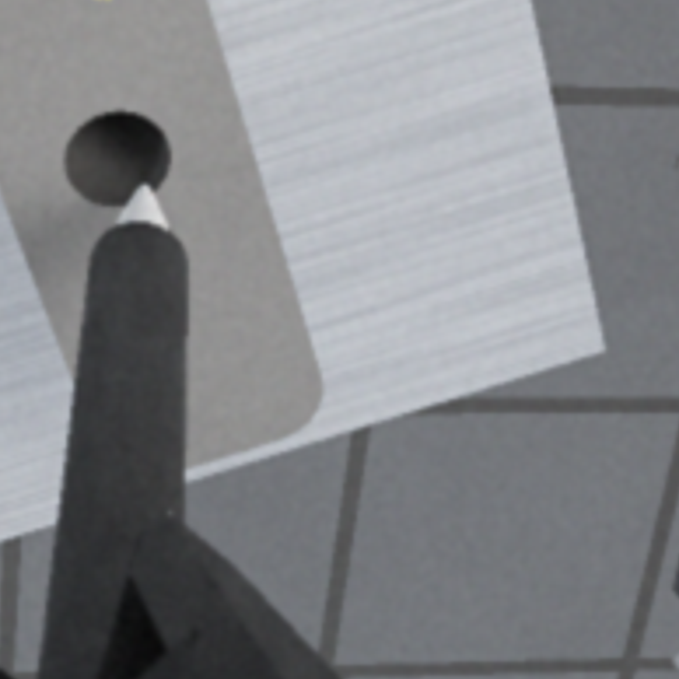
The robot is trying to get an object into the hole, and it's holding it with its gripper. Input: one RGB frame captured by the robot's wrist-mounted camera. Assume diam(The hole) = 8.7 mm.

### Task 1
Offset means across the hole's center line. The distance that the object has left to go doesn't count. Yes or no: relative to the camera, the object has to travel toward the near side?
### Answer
Yes
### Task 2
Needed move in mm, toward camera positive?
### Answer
2 mm
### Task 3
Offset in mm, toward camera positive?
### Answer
-2 mm
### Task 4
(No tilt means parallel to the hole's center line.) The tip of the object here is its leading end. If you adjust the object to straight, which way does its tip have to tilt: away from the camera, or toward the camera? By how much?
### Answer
Toward the camera, 11 degrees
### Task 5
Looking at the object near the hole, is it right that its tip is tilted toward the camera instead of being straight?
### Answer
No
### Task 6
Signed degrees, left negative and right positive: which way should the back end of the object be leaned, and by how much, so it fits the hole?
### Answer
+6°
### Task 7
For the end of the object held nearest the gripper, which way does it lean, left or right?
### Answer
left
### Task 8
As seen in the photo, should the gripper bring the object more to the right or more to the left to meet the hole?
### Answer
It should bring it more to the left.
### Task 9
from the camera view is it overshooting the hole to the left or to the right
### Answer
to the right
